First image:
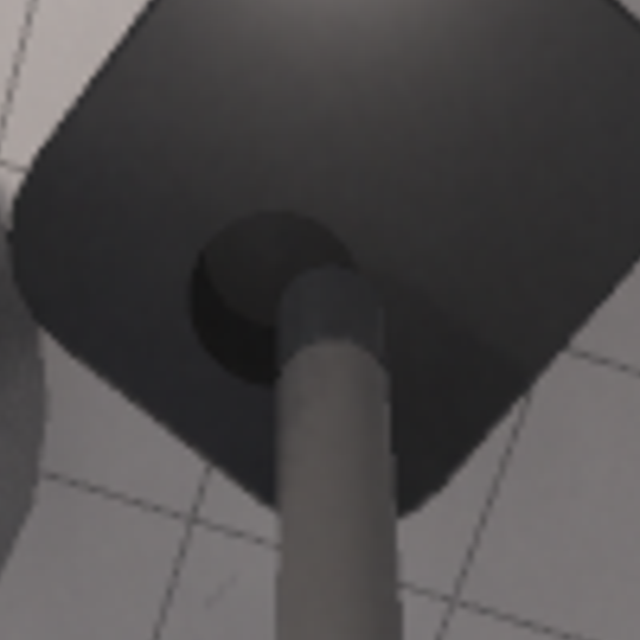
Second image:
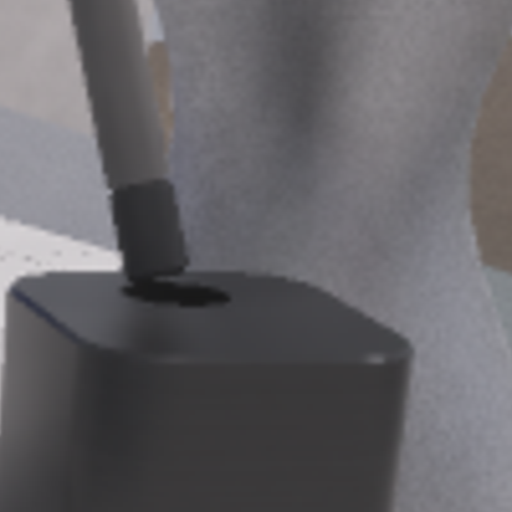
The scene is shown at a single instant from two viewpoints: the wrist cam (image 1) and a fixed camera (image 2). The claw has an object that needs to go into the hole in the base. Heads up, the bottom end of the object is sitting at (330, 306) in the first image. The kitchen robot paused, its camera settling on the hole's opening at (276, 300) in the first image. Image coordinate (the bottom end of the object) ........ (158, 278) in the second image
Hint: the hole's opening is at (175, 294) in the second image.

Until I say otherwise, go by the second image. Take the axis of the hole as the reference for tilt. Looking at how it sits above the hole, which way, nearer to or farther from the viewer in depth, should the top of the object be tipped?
Toward the viewer

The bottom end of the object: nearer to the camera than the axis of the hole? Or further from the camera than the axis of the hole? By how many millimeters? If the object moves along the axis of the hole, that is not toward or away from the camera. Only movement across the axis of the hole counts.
nearer, 3.6 mm
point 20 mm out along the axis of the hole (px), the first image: (269, 357)
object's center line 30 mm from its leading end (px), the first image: (337, 538)
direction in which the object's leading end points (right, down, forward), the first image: [-0.01, -0.67, 0.74]
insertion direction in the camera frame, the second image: [-0.05, 0.94, 0.35]
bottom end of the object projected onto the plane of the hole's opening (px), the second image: (157, 298)
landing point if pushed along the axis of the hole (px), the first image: (330, 300)
